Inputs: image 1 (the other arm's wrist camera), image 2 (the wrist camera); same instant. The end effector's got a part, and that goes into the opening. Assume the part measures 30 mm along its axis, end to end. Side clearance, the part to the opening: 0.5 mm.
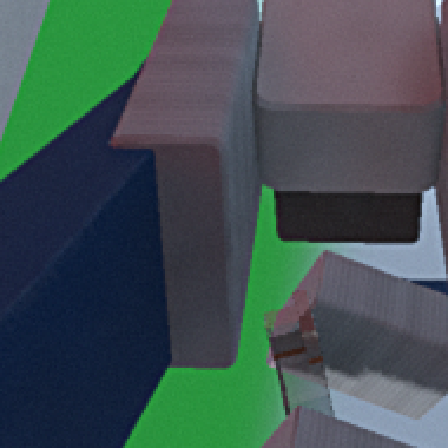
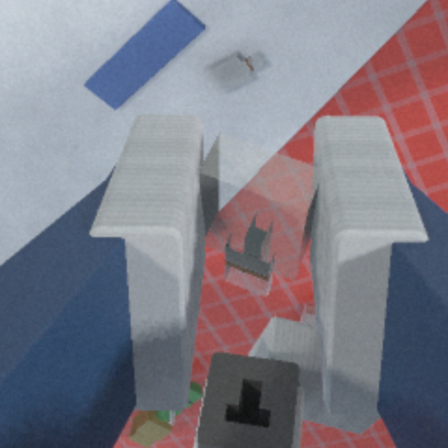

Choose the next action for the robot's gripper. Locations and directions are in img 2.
Swing the part's rear end 7° to the far side, pivoting on its tip. Roll it 14° counterclockwise, as seen from its rear end. Move the part 0.6 mm left and 8.5 mm to the near side. Then push it straight in.
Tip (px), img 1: [288, 314]
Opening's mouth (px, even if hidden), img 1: [348, 184]
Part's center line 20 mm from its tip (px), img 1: [306, 392]
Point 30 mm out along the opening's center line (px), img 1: [347, 320]
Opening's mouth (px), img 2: [249, 401]
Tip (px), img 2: [253, 270]
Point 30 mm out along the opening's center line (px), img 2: [249, 319]
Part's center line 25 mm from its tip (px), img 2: [260, 189]
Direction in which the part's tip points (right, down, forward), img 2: [-0.02, 0.64, 0.77]
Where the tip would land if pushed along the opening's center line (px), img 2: [253, 355]
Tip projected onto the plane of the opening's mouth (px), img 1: [279, 179]
